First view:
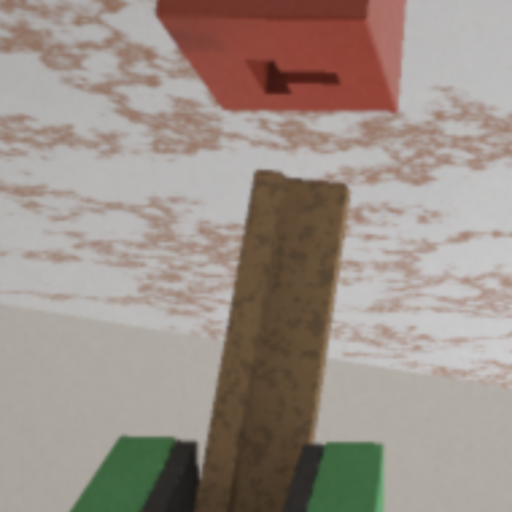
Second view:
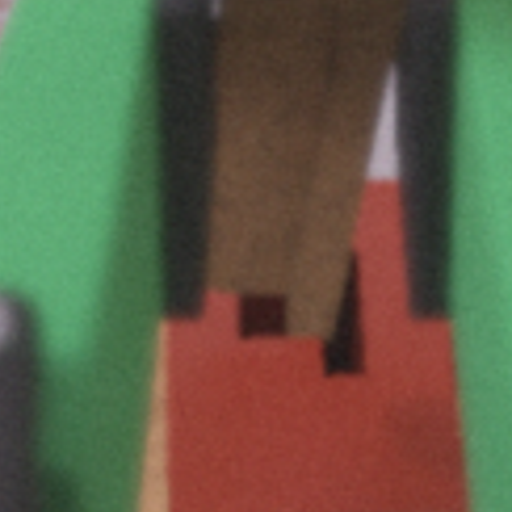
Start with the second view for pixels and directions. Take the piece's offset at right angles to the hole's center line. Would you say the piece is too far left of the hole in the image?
Yes
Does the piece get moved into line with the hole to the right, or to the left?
right
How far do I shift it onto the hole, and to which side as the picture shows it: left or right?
2.7 mm to the right
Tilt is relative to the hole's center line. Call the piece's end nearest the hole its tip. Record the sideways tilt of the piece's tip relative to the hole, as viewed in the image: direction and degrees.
Left, 4°
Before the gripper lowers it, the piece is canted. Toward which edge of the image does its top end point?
Right
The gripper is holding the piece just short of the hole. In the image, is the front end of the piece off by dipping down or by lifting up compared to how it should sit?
down
